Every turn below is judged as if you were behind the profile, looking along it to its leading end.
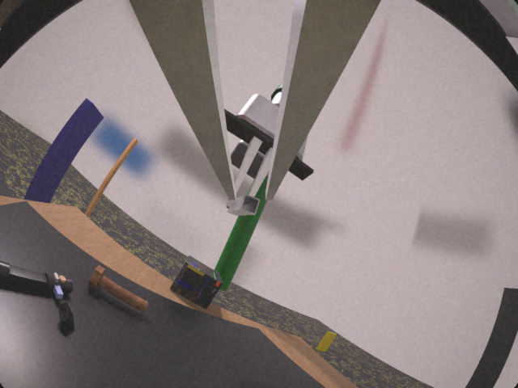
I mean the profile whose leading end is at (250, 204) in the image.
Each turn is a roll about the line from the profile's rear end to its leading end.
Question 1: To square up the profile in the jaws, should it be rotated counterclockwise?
yes
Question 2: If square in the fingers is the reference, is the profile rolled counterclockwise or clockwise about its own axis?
clockwise
